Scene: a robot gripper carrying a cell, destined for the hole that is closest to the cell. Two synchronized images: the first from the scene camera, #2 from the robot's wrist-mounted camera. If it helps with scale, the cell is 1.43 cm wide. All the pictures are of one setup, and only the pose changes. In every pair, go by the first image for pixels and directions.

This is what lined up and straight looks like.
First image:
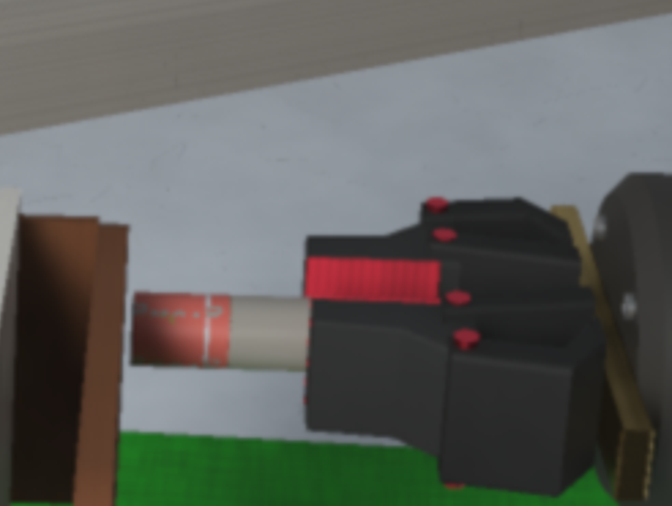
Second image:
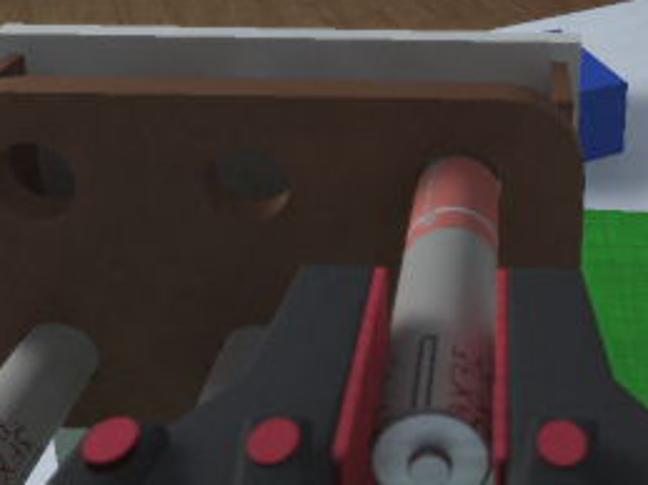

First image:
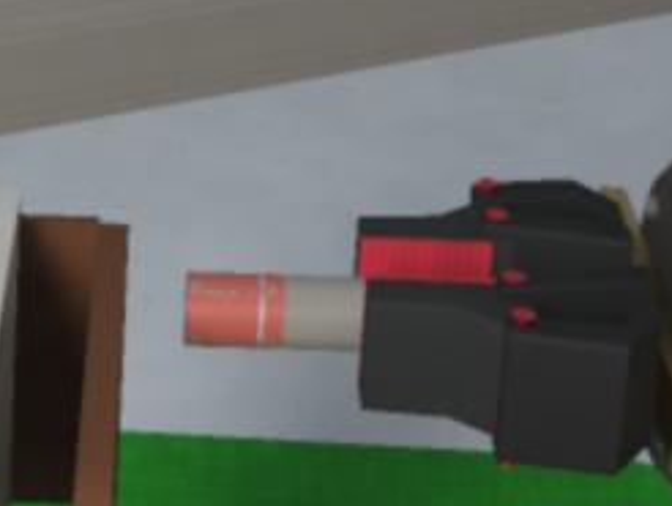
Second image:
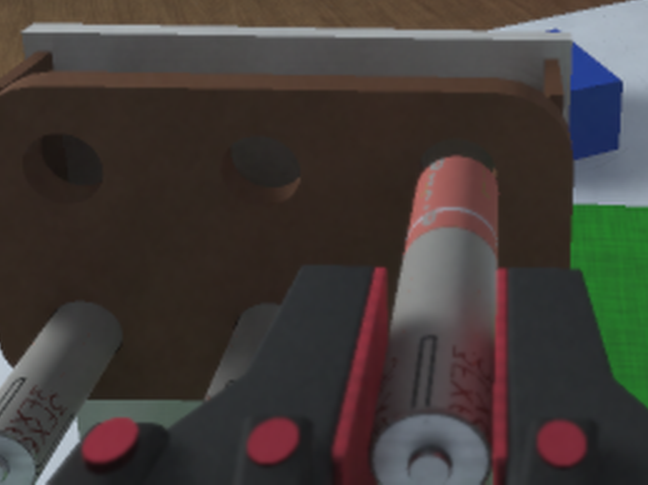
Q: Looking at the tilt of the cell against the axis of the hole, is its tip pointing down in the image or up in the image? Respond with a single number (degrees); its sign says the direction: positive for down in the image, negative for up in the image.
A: 0
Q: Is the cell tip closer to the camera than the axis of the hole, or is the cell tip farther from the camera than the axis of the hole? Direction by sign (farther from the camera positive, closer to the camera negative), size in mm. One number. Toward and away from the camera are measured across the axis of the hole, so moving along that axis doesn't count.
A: -1
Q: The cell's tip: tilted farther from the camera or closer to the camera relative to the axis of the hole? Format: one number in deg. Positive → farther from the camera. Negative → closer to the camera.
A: 0
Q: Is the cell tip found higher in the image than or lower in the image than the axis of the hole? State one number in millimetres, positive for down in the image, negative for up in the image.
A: -4
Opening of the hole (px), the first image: (123, 328)
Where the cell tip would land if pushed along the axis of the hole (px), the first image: (124, 306)

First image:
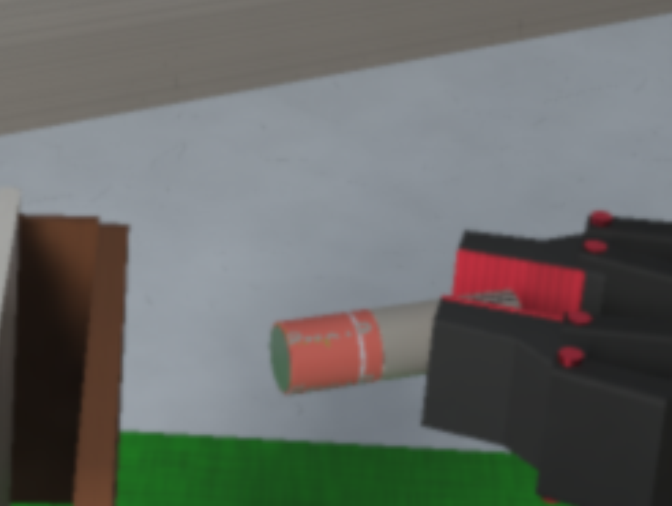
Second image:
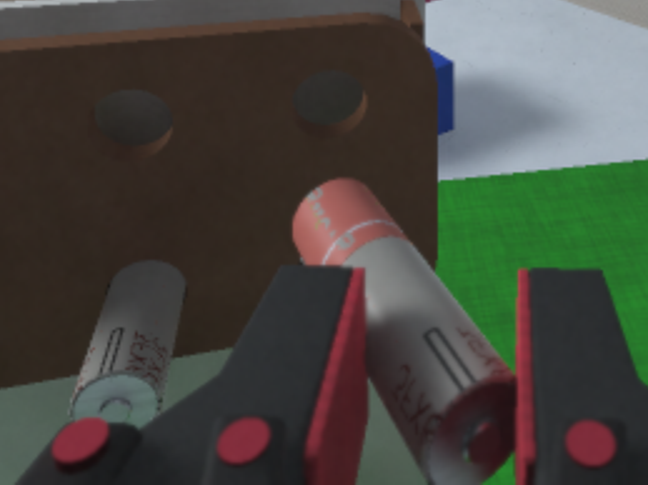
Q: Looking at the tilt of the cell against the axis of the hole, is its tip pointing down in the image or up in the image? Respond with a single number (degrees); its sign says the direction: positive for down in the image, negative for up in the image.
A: 9
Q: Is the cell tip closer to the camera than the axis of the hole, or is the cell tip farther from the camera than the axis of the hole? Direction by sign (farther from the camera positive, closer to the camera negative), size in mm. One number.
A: 2
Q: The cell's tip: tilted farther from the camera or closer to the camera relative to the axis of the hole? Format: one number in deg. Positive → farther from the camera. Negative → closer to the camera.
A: -14
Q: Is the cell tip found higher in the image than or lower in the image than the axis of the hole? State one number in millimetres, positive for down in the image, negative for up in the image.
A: 5
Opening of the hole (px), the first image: (123, 328)
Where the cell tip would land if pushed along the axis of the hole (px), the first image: (122, 354)

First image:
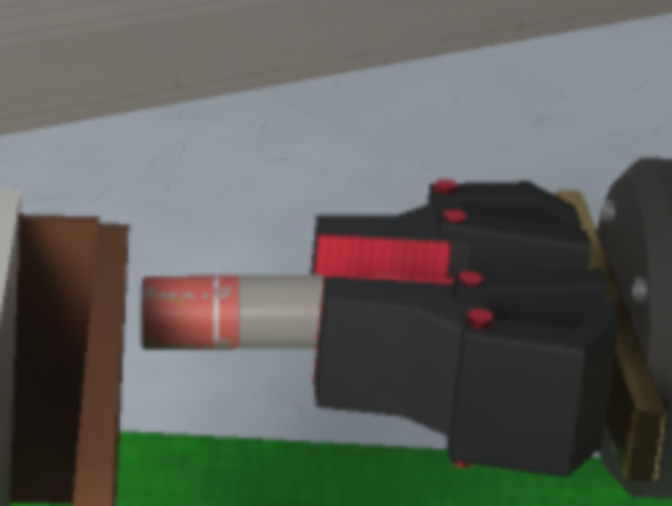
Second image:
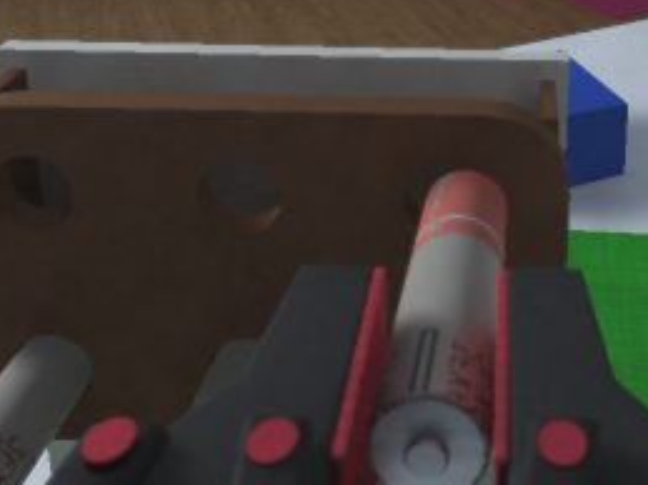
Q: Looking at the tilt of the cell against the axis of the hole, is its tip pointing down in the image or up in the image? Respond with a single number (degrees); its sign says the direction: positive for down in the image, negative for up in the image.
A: 2
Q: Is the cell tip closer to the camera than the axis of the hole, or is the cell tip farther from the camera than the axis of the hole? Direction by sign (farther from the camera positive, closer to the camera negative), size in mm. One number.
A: 3
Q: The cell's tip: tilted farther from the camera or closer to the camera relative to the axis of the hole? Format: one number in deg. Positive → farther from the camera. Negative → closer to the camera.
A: 3
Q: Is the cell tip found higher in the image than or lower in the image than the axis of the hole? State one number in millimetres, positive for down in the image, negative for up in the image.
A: -3
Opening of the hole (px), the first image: (123, 328)
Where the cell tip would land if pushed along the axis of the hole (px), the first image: (124, 312)
